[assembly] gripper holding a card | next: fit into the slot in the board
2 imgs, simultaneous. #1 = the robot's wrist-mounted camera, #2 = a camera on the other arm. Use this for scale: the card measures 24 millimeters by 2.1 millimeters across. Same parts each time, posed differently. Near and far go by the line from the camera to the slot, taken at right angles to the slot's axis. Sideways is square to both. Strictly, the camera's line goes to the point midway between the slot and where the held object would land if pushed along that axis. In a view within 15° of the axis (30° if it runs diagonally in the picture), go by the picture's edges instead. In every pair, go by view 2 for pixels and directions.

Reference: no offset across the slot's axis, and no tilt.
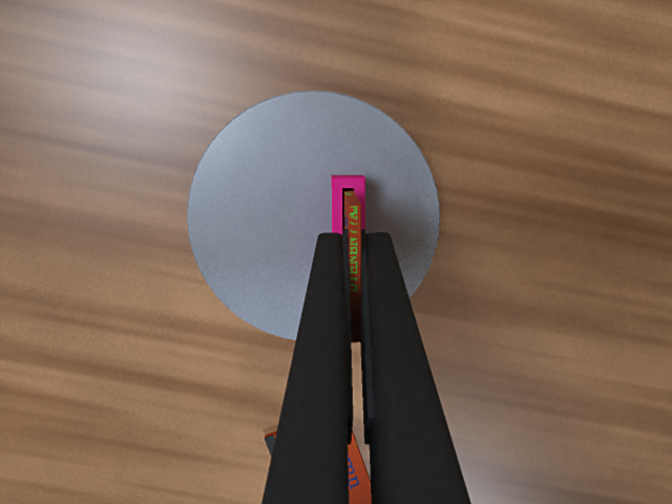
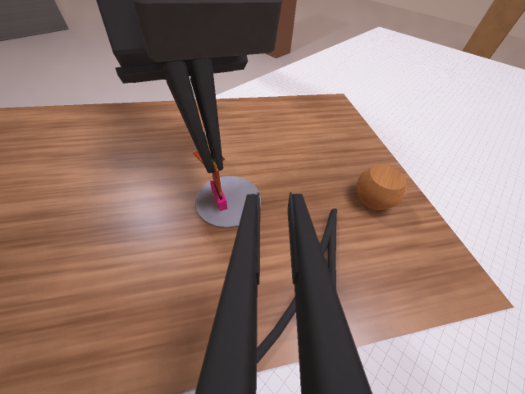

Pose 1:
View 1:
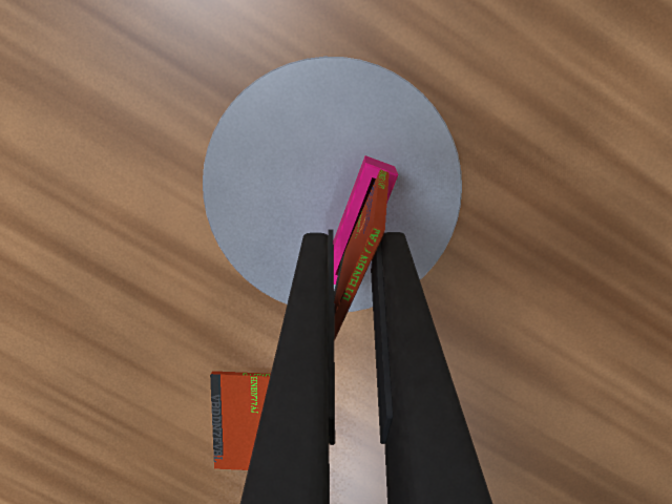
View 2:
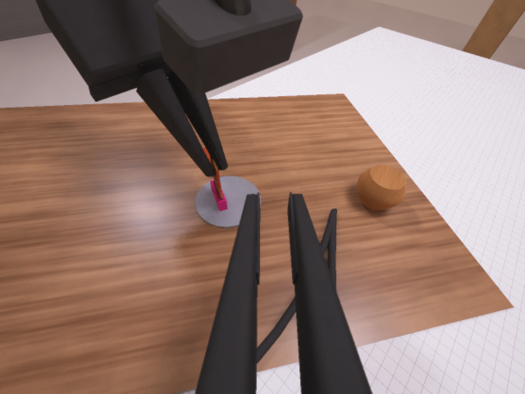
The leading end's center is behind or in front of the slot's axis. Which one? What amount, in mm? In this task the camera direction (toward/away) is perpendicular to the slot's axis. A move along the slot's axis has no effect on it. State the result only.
3.5 mm in front
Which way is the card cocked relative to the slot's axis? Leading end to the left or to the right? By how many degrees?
1 degree right
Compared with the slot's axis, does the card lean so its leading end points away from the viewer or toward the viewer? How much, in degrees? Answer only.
9 degrees toward
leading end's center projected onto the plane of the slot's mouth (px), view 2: (219, 192)

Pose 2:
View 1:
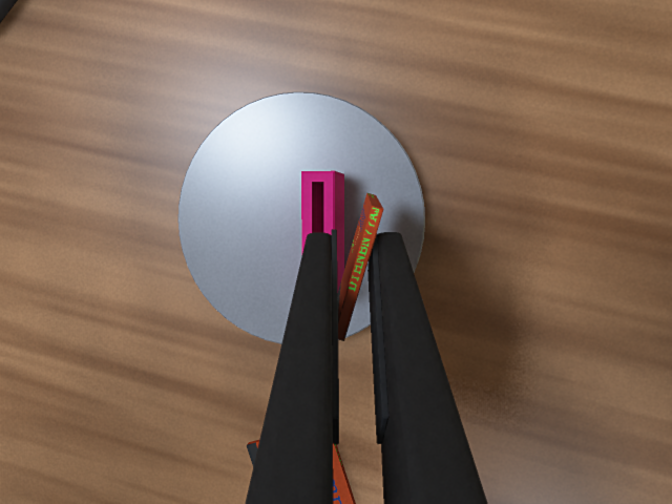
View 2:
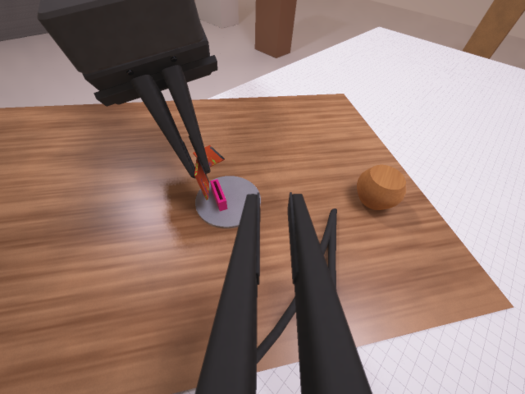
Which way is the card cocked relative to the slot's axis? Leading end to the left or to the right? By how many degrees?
9 degrees right
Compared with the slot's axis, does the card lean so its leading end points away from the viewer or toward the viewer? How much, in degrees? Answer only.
4 degrees toward
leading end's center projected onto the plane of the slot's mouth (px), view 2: (208, 191)

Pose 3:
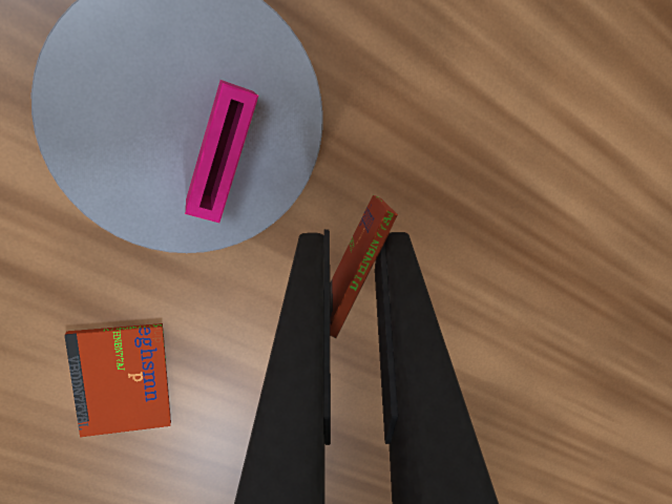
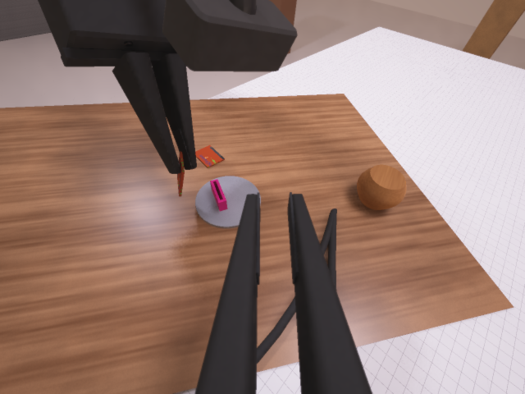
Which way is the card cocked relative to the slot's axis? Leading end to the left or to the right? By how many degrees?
16 degrees left
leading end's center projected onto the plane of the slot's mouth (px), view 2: (181, 192)

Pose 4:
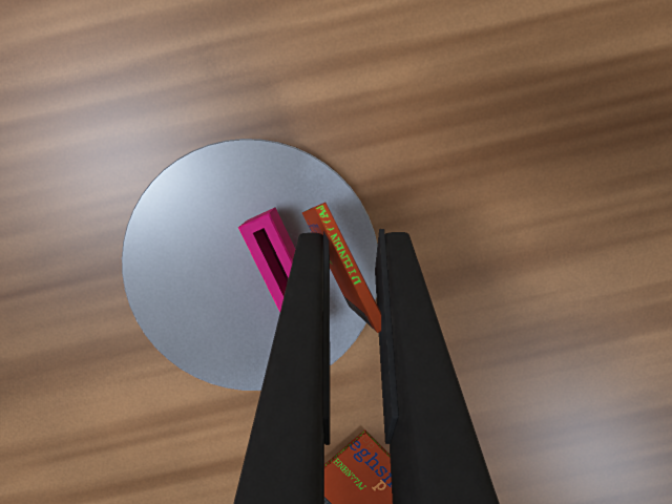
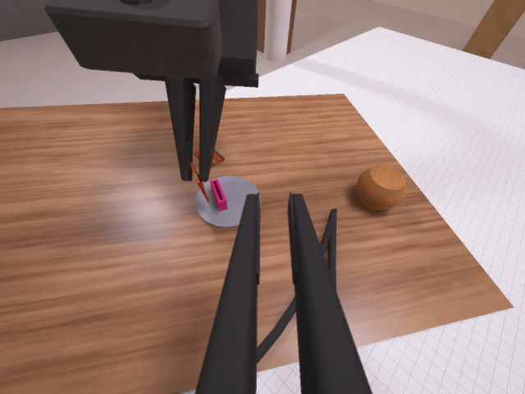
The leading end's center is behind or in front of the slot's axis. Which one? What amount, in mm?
1.6 mm in front
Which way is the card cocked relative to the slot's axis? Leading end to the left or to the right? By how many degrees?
9 degrees right
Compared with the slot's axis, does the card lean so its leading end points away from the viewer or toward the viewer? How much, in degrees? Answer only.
5 degrees away
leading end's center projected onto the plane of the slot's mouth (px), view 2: (205, 193)
